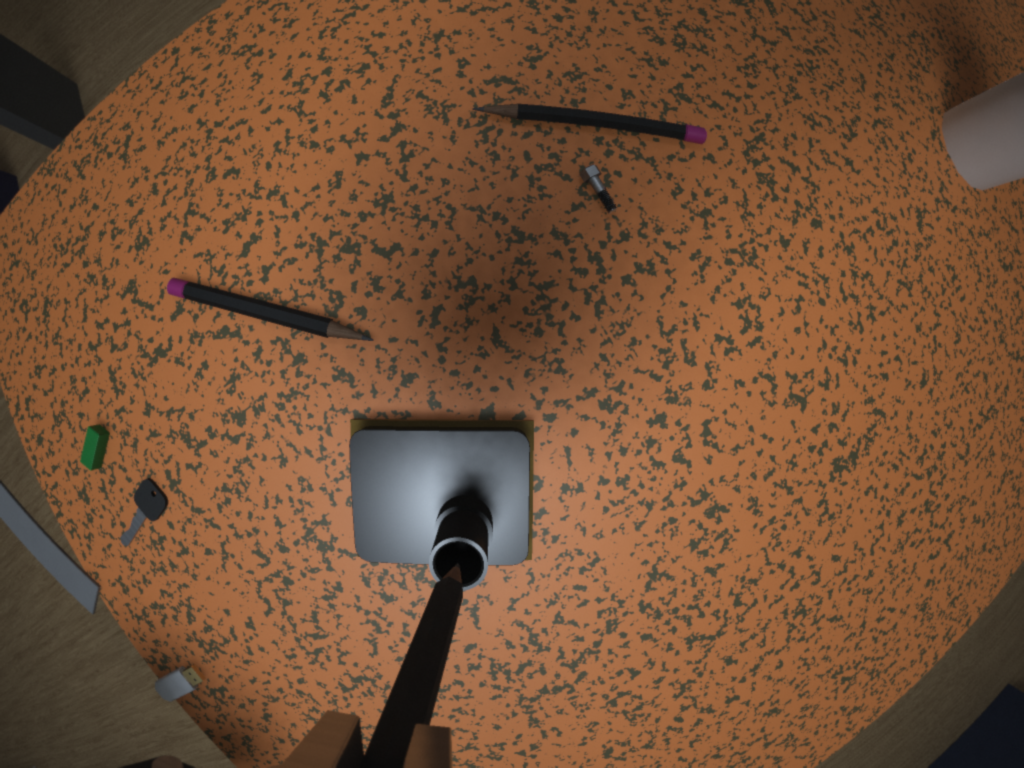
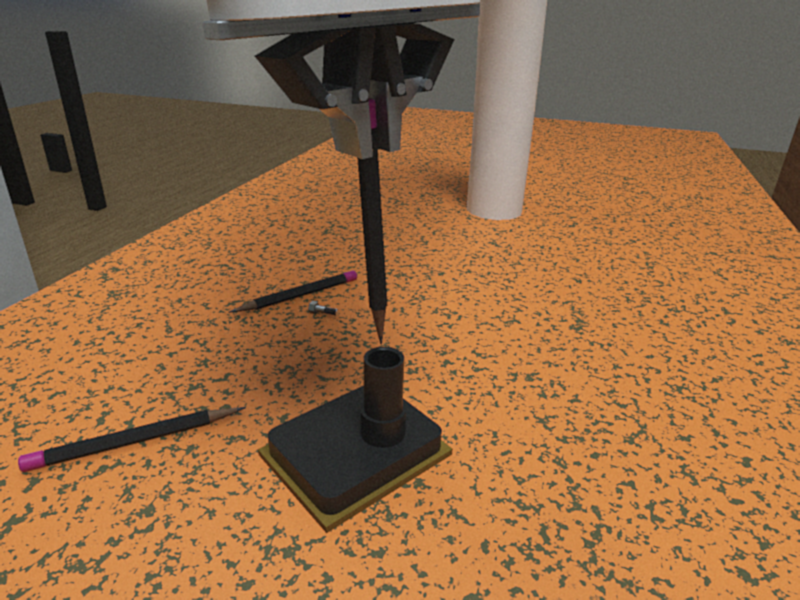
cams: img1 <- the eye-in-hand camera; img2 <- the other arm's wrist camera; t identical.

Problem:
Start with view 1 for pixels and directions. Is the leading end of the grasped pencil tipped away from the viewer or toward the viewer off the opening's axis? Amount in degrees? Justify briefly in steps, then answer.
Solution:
If it were straight, the grasped pencil would be seen about 24° from end-on
It's seen about 22° from end-on
Its tail end leans 24 - 22 = 2° toward the viewer, so its leading end points away from the viewer
Answer: Away, 2 deg
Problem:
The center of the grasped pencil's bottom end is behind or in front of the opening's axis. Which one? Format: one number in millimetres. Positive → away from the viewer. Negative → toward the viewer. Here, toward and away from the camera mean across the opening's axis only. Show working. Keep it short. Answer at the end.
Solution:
View 1: leading end at (457, 564), opening at (458, 564)
View 2: leading end at (381, 344), opening at (384, 357)
Let g be the gap along the axis, d the offset away from view 1's camera, and s the offset to the right in view 1
s ≈ -0.2 mm
In view 1 it looks 0.0 mm out along the axis: 0.4 g + 0.92 d = 0.0
In view 2 it looks 7.1 mm out along the axis: 0.83 g - 0.49 d + 0.28 s = 7.1
Solving: g = 6.9 mm, d = -3.0 mm
Answer: -3.0
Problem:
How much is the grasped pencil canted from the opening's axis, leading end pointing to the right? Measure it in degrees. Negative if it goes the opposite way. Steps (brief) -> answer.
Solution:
Leading end at (457, 564)
50 mm back along its center line: (436, 628)
If it were straight, that would be at (446, 636)
The difference has a component of 11.4 px to the left
At about 3.78 px/mm, that's 11.4 / 3.78 = 3.0 mm
Its tail end leans asin(3.0 / 50) = 3° that way, so its leading end points to the right
Answer: 3
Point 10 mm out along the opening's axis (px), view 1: (456, 575)
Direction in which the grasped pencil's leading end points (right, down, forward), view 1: [0.01, 0.00, 1.00]
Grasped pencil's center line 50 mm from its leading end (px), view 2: (375, 259)
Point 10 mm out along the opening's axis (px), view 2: (384, 341)
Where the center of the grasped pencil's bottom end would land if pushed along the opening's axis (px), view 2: (381, 354)
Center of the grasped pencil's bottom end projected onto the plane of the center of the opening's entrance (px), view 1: (458, 557)
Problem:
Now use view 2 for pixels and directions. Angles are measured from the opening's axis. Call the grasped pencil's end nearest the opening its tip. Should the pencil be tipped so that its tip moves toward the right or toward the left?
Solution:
Its tip should move toward the left.
